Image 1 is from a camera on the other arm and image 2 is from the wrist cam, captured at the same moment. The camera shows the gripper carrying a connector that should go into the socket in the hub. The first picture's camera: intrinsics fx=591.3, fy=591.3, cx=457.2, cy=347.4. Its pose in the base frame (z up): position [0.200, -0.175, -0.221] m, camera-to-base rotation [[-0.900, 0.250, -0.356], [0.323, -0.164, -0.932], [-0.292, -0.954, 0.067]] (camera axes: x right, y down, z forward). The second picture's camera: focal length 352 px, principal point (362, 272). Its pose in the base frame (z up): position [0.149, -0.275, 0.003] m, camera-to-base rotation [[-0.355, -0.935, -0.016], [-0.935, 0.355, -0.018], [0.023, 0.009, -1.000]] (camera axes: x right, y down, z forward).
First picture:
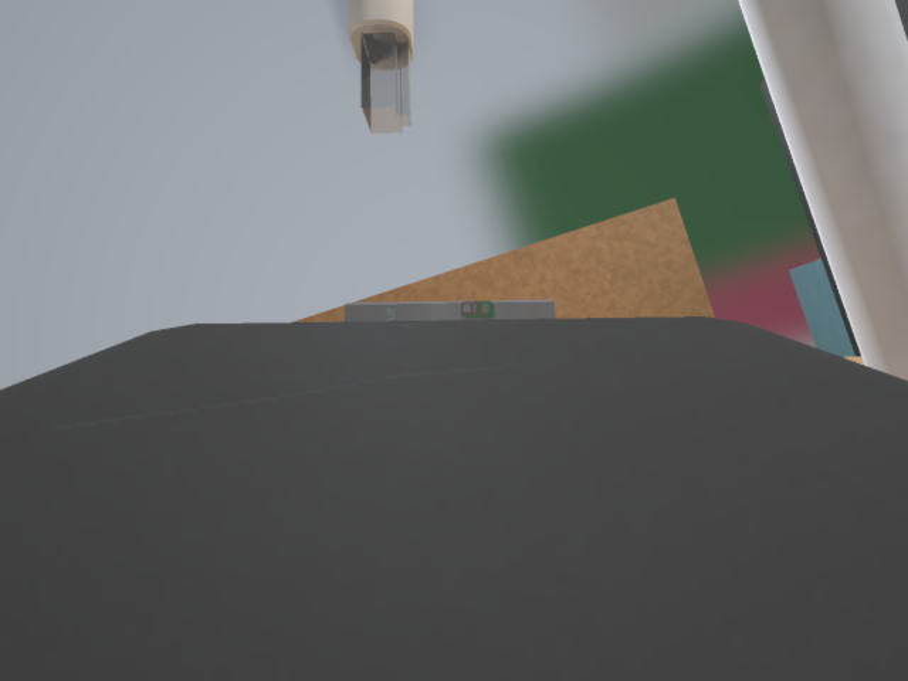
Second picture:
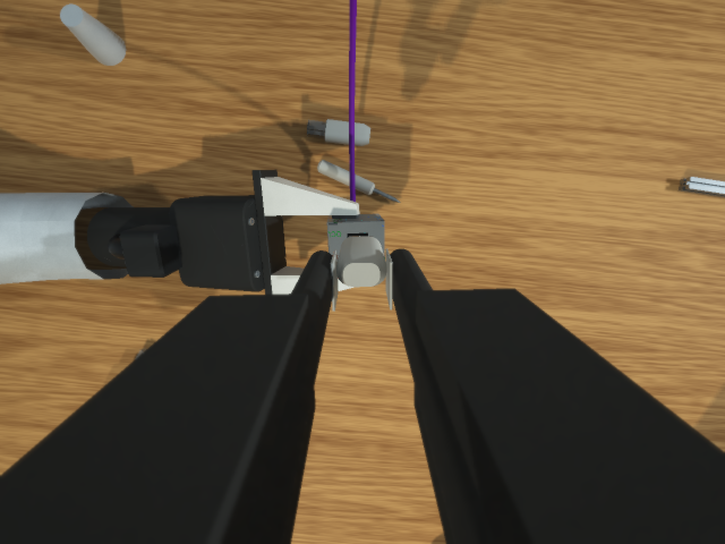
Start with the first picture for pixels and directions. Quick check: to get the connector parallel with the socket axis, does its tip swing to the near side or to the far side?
Near side
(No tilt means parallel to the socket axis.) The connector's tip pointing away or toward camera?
away
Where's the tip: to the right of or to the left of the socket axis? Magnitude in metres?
Left, 0.0062 m
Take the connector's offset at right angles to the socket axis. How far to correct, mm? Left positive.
-6.2 mm
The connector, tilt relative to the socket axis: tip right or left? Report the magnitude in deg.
0°
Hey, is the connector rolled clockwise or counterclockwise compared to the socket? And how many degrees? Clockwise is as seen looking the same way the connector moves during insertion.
Clockwise, 1°
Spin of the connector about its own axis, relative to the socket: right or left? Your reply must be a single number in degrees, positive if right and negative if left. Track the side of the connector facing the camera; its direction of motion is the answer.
-1
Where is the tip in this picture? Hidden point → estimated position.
(382, 121)
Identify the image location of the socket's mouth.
(415, 318)
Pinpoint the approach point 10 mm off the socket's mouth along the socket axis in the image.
(414, 267)
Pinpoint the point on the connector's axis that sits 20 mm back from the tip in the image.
(382, 25)
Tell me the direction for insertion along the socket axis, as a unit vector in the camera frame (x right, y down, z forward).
[0.02, 0.99, -0.11]
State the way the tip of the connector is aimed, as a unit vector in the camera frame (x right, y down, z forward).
[0.01, 1.00, -0.05]
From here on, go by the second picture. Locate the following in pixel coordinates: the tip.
(360, 242)
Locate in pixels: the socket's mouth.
(357, 239)
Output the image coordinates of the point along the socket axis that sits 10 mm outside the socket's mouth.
(358, 242)
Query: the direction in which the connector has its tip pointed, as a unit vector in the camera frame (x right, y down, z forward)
[-0.01, -0.29, 0.96]
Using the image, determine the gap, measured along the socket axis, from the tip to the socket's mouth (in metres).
0.0400 m
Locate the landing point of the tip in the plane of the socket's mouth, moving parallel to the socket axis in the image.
(356, 229)
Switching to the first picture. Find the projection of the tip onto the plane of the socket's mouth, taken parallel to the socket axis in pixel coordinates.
(383, 318)
